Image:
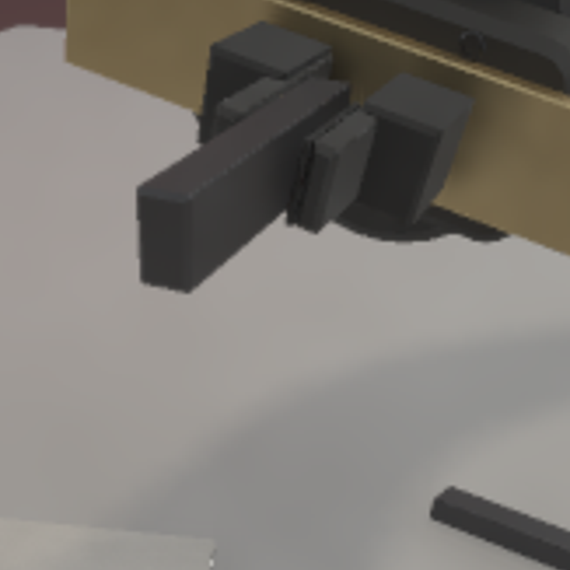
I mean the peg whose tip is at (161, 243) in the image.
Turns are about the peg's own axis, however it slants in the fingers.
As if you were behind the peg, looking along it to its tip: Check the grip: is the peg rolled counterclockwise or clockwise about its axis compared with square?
Clockwise

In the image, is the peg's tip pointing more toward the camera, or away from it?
Toward
